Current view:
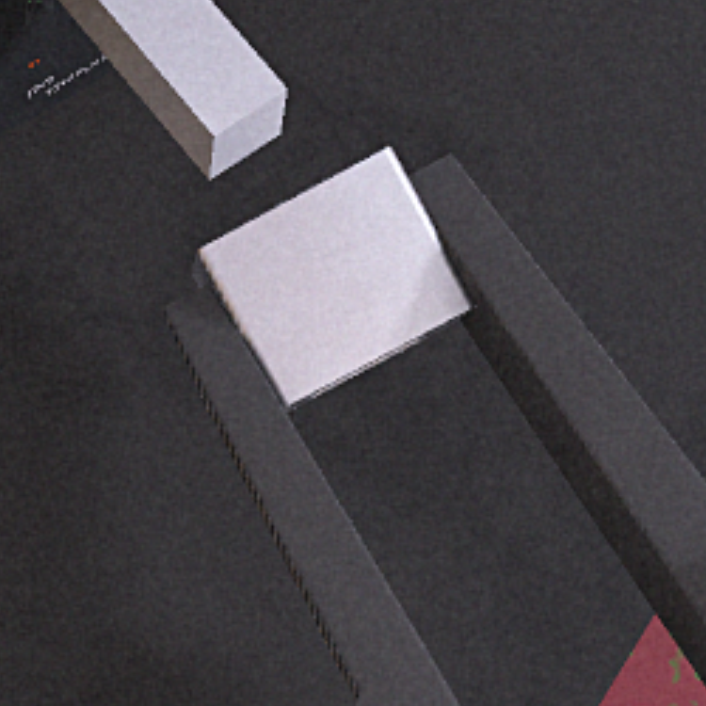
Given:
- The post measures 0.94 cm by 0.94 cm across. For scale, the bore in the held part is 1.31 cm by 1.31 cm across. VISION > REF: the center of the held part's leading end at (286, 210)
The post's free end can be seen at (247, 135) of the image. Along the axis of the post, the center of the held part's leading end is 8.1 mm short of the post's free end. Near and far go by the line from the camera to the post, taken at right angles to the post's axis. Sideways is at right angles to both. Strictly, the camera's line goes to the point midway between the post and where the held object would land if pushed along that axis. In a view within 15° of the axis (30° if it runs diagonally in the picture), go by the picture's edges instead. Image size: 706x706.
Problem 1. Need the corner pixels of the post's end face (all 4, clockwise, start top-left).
(214, 136), (287, 88), (280, 134), (209, 180)

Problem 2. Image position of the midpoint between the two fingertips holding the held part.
(322, 279)

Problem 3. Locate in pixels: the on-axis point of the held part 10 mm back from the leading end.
(331, 294)

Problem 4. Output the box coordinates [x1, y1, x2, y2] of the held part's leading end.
[191, 142, 391, 273]

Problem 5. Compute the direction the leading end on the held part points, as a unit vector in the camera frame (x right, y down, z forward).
[-0.47, -0.88, 0.04]

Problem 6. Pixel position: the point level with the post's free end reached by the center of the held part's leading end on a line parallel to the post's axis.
(240, 156)

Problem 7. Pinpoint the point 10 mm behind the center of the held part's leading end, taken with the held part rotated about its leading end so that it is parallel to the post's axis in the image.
(345, 280)

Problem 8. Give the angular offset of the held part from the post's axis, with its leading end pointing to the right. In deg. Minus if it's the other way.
12

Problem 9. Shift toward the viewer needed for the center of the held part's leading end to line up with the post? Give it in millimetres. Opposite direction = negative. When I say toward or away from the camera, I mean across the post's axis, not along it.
3.2

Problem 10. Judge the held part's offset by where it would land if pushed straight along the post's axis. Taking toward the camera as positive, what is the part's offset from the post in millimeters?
-3.2 mm

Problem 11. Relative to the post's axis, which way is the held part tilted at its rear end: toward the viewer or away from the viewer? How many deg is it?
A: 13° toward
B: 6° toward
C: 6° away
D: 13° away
D

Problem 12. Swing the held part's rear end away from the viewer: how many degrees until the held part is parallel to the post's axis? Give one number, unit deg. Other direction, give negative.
-13

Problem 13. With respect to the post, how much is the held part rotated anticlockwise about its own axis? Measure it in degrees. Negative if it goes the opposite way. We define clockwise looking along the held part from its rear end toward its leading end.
12

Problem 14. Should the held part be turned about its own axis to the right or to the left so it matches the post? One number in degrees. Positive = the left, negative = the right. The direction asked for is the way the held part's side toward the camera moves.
-12

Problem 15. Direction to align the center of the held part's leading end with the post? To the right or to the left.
Right

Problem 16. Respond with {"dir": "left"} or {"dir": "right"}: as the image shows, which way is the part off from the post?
{"dir": "left"}
